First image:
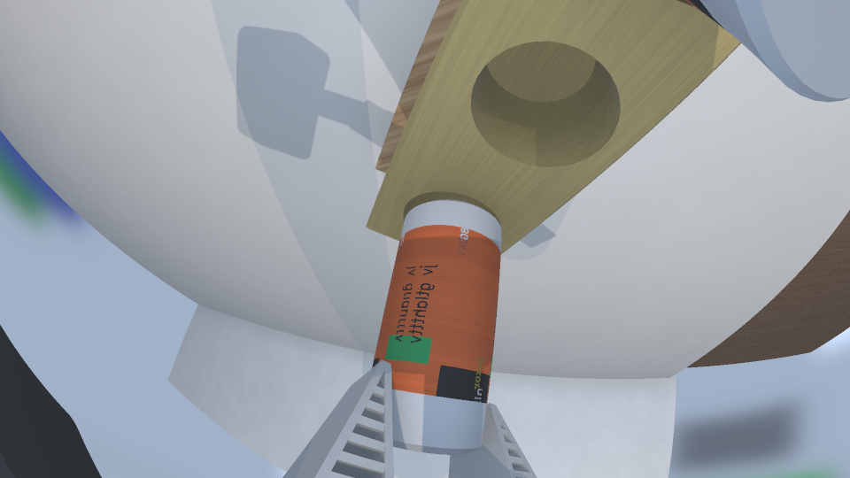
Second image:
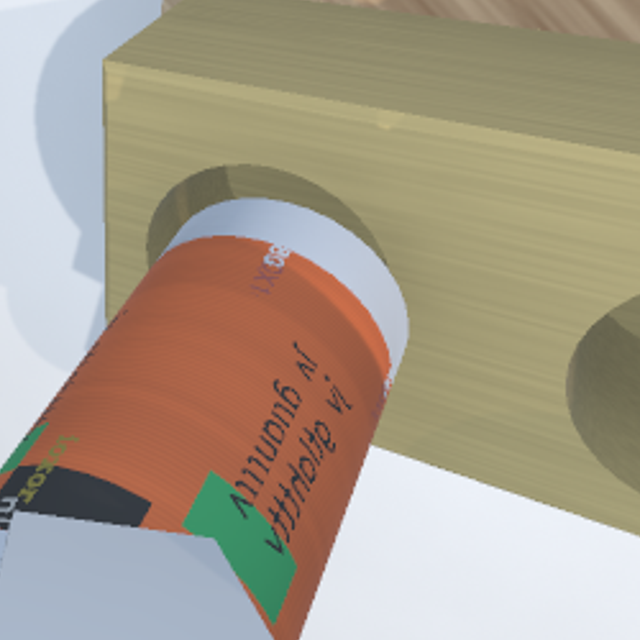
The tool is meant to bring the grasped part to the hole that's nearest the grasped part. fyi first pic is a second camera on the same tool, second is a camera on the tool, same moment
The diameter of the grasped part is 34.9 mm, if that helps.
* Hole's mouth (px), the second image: (261, 278)
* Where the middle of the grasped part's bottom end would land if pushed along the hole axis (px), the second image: (290, 283)
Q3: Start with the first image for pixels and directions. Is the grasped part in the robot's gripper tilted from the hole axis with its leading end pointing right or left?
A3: Left
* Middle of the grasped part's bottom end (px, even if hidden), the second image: (284, 293)
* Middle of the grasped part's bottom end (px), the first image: (453, 225)
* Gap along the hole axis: 3 mm
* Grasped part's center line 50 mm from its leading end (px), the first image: (432, 366)
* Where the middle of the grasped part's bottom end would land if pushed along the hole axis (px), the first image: (454, 219)
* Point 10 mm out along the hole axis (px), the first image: (446, 247)
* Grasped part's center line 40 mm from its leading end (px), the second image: (167, 508)
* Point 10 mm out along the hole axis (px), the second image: (238, 315)
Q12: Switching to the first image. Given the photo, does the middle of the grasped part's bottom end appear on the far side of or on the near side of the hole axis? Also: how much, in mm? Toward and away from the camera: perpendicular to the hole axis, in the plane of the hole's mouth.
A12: Near side, 4 mm
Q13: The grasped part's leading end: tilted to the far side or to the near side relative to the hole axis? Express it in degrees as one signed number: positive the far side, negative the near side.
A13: -2
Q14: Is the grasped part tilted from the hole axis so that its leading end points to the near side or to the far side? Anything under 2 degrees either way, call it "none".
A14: Near side
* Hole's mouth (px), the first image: (451, 225)
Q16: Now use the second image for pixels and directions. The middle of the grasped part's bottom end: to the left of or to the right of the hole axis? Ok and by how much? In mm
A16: Right, 4 mm
